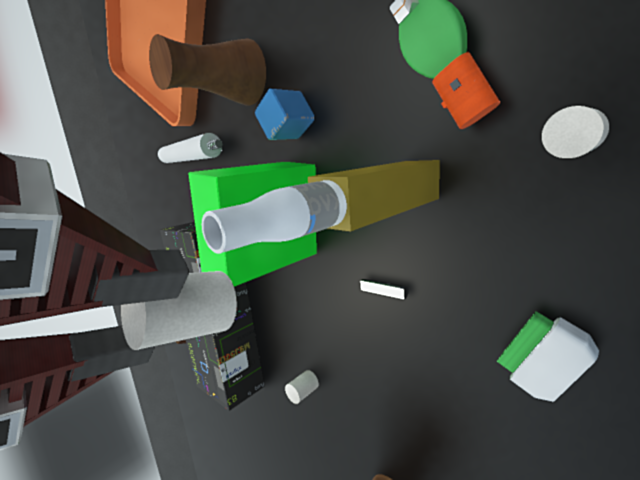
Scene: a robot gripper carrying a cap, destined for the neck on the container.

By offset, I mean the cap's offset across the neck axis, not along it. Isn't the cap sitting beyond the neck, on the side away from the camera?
Yes
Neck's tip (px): (212,232)
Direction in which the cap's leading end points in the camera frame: [0.69, 0.00, 0.73]
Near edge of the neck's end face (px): (222,227)
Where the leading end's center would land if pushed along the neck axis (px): (227,297)
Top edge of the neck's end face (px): (205,212)
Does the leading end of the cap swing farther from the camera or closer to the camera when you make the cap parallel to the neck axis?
Closer
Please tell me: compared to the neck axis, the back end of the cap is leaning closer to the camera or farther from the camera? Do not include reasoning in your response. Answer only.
Closer
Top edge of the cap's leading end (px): (217,271)
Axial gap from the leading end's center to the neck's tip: 2.2 mm
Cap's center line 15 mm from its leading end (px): (168,308)
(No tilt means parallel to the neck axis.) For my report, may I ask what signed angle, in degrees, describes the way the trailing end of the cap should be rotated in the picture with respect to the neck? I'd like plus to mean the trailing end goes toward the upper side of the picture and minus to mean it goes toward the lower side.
-14°
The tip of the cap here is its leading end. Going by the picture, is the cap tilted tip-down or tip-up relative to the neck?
tip-down
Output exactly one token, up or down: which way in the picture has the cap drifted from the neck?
down
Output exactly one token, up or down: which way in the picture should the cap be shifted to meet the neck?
up
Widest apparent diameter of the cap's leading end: 60 px
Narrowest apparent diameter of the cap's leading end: 31 px
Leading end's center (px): (220,300)
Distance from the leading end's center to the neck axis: 19.7 mm
